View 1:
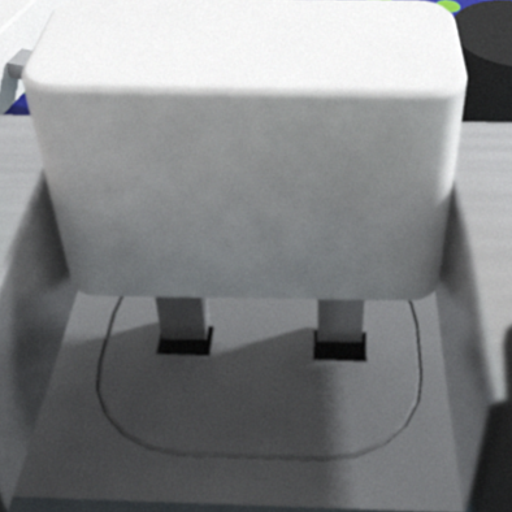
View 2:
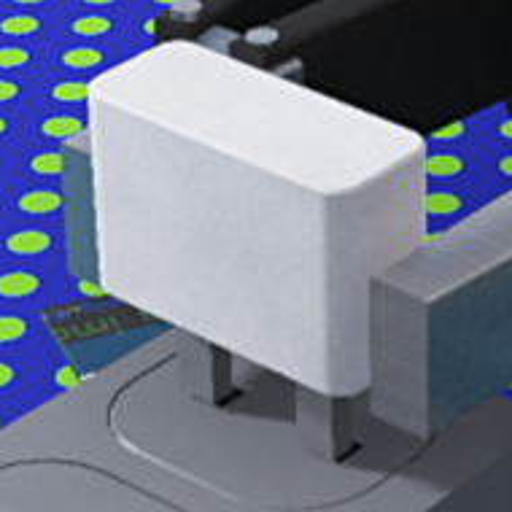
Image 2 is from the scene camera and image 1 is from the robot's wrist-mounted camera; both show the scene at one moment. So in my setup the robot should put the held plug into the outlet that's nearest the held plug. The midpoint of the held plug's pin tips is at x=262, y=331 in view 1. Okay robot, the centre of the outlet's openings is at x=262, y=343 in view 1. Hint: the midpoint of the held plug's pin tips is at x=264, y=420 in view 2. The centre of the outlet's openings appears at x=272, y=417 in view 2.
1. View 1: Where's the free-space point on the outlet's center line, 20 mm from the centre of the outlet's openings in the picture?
x=261, y=243

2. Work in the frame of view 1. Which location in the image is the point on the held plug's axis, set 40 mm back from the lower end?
x=251, y=106

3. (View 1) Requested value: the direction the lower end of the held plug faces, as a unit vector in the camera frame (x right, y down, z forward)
[-0.01, 0.79, 0.62]

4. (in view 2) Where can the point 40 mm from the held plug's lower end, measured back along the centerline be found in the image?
x=256, y=171

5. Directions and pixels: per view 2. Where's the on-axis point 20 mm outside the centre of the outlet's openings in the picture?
x=266, y=295

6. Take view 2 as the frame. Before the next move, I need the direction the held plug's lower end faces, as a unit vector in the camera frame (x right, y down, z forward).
[-0.04, 0.85, 0.52]

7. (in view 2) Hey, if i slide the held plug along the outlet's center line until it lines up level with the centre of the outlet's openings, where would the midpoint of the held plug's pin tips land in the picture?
x=264, y=423

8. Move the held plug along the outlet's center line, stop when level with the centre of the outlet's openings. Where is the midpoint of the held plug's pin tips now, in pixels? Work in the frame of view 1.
x=262, y=333

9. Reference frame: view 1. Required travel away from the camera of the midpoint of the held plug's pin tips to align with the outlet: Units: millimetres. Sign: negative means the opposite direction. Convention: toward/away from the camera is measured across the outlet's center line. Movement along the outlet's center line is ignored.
-1.7

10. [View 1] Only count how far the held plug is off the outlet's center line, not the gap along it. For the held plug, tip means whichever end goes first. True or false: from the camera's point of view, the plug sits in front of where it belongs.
False

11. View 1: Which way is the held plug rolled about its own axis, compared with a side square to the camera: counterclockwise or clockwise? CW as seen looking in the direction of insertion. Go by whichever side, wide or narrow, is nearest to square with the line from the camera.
Clockwise

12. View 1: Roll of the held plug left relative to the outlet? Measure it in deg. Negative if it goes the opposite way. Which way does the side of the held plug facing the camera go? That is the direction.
-1

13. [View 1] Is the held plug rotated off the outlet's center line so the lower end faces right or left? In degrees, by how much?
Right, 1°
